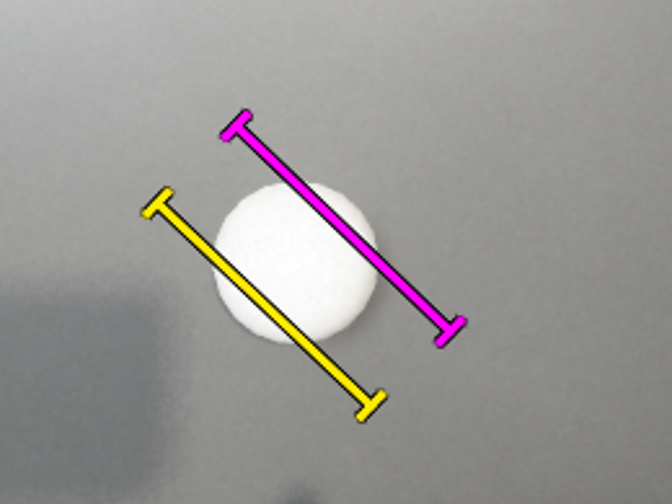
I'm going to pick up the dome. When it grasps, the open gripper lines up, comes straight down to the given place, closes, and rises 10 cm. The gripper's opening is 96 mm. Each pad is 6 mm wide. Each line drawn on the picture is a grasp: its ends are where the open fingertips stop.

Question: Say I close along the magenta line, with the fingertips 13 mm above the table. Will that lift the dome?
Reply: No.
